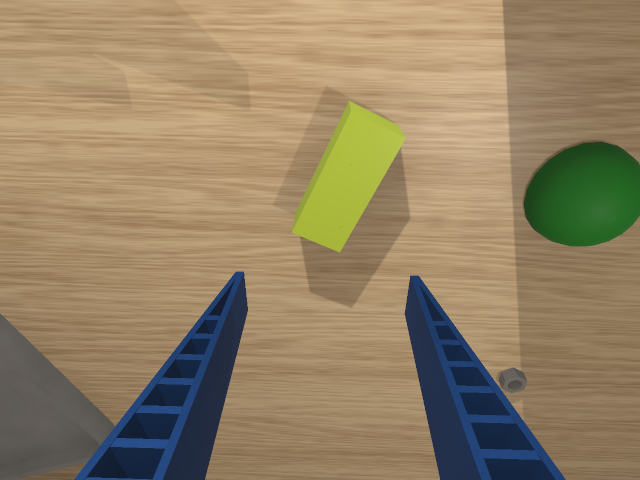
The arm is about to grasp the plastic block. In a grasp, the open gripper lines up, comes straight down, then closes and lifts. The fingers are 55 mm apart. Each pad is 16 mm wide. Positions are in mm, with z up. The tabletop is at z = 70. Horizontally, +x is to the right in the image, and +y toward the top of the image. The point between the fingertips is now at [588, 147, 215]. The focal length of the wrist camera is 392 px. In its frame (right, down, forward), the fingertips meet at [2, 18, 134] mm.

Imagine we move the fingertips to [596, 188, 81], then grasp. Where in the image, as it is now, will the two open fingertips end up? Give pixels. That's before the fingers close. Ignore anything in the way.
[296, 94] and [390, 95]

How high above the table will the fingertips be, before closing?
11 mm

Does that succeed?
No.
